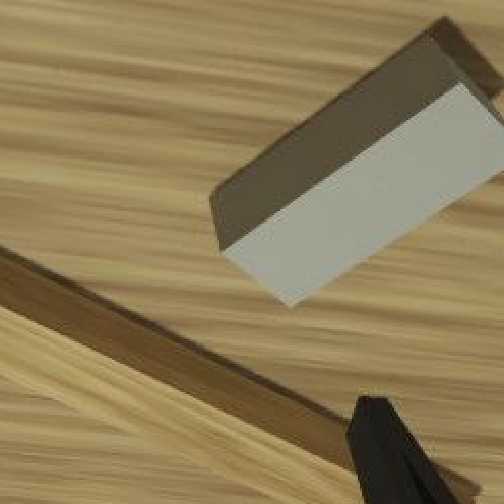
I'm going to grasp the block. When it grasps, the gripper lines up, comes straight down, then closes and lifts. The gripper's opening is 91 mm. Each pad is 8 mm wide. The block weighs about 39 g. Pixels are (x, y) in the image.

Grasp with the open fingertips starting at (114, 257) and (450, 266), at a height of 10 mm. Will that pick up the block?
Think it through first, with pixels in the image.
Way in: clear.
The fingers overlap it by 12 mm from their tips.
They meet a corner or a slope.
That's too steep for friction to hold.
Answer: No.
